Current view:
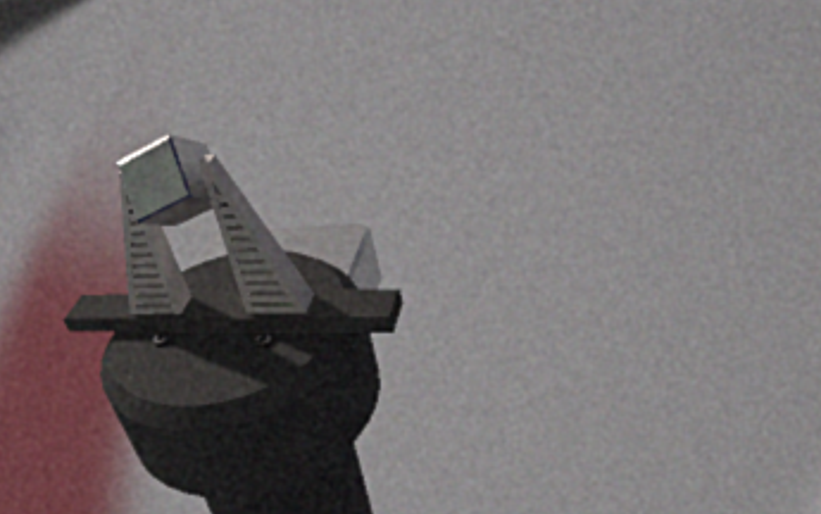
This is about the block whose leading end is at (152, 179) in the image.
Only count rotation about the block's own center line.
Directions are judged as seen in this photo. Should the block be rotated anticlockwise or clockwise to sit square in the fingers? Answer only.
clockwise

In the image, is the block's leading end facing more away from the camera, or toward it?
toward

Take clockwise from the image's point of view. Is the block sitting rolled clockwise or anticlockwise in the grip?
anticlockwise

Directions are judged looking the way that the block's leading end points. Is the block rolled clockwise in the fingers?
yes
